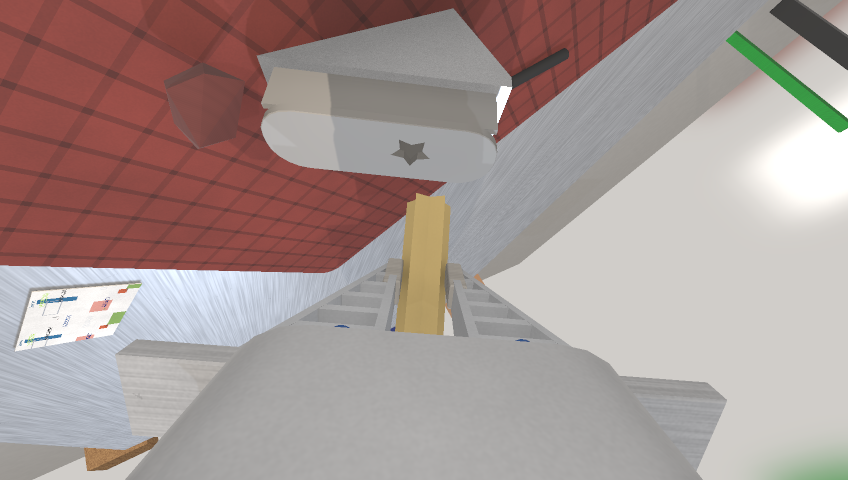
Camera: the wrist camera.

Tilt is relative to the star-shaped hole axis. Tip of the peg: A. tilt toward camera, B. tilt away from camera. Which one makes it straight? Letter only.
B
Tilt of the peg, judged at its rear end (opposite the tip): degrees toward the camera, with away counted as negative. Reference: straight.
-9°
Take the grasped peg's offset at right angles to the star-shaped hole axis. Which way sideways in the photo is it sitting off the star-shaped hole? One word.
right
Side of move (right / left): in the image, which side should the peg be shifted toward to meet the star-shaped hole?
Left
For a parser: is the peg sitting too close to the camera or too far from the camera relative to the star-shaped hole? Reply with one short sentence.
It is too close to the camera.
